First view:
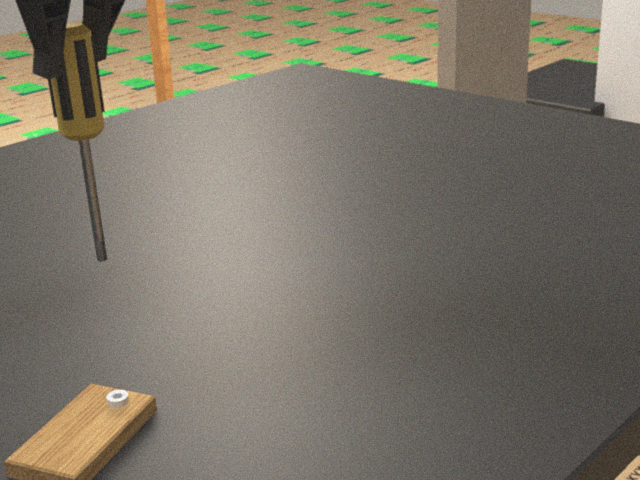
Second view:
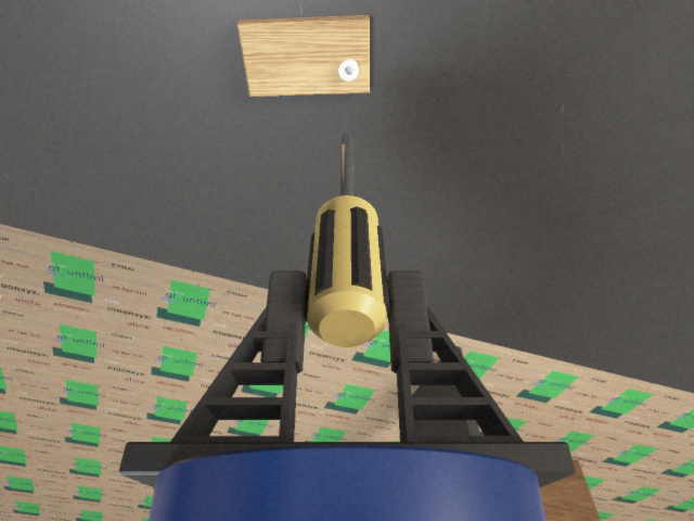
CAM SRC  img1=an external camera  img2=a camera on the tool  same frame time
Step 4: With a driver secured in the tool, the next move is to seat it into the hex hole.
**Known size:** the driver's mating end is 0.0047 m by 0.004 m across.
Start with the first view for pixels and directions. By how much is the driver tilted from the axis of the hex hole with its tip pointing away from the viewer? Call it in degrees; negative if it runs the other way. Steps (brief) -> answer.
If it were straight, the driver would be seen about 66° from end-on
It's seen about 68° from end-on
Its rear end leans 68 - 66 = 2° away from the viewer, so its tip points toward the viewer
Final answer: -2

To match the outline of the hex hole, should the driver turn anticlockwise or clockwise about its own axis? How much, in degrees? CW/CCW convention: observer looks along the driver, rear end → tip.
Hard to tell from this view: somewhere between 15° clockwise and 14° anticlockwise. I'd look again from closer, or from another side.

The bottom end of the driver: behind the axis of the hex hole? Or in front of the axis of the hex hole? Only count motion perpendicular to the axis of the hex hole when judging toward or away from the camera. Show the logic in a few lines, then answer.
The first view: tip at (102, 260), hex hole at (117, 395)
The second view: tip at (347, 137), hex hole at (348, 71)
Let g be the gap along the axis, d the offset away from the first view's camera, and s the offset to the right in the first view
s ≈ 2.0 mm
In the first view it looks 61.3 mm out along the axis: 0.85 g + 0.52 d = 61.3
In the second view it looks 25.6 mm out along the axis: 0.32 g - 0.61 d + 0.72 s = 25.6
Solving: g = 72.9 mm, d = -1.3 mm
Final answer: in front

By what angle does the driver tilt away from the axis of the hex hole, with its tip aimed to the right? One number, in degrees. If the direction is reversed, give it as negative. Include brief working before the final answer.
Tip at (102, 260)
50 mm back along its center line: (85, 154)
If it were straight, that would be at (87, 155)
The difference has a component of 1.5 px to the left
At about 2.37 px/mm, that's 1.5 / 2.37 = 0.6 mm
Its rear end leans asin(0.6 / 50) = 1° that way, so its tip points to the right
Final answer: 1
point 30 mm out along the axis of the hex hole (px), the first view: (109, 341)
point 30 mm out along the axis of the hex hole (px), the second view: (347, 92)
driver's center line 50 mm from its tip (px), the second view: (347, 202)
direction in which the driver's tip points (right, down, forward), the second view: [0.00, -0.64, 0.77]
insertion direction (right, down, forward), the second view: [0.01, -0.66, 0.75]
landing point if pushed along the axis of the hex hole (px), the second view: (348, 75)
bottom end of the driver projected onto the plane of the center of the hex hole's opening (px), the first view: (121, 396)
